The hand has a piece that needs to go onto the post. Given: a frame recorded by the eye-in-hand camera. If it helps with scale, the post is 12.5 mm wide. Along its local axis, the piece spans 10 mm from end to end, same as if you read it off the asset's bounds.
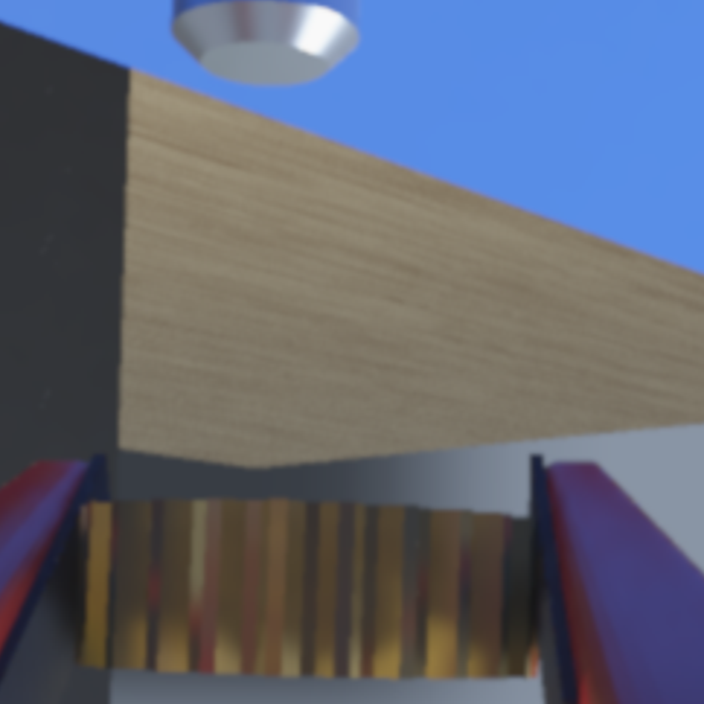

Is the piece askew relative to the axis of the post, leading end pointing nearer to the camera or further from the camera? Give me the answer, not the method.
Nearer
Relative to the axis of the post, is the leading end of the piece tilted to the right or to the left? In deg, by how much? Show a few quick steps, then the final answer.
Leading end at [313, 515]
10 mm back along its center line: [307, 668]
If it were straight, that would be at [310, 668]
The difference has a component of 2.3 px to the left
At about 15.39 px/mm, that's 2.3 / 15.39 = 0.1 mm
Its tail end leans asin(0.1 / 10) = 1° that way, so its leading end points to the right
Answer: Right, 1°
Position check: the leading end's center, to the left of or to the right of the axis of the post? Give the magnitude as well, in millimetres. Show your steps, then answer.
Leading end at [313, 515], post at [264, 64]
Gap along the axis ≈ 29.6 mm
Pushed straight on, it lands at [321, 80]
Its miss has a component of 56.9 px to the right
Scale that way ≈ 15.01 px/mm
Offset = 56.9 / 15.01 = 3.8 mm
Answer: Right, 3.8 mm
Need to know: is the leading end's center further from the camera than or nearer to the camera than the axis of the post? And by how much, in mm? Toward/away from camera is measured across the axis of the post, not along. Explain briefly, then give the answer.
Leading end at [313, 515], post at [264, 64]
Gap along the axis ≈ 29.6 mm
Pushed straight on, it lands at [321, 80]
Its miss has a component of 13.1 px further from the camera
Scale that way ≈ 5.07 px/mm
Offset = 13.1 / 5.07 = 2.6 mm
Answer: Further, 2.6 mm
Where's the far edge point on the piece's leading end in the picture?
[309, 526]
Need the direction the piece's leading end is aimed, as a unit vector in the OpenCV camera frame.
[0.03, -1.00, 0.08]
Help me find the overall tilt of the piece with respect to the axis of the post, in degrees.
2°
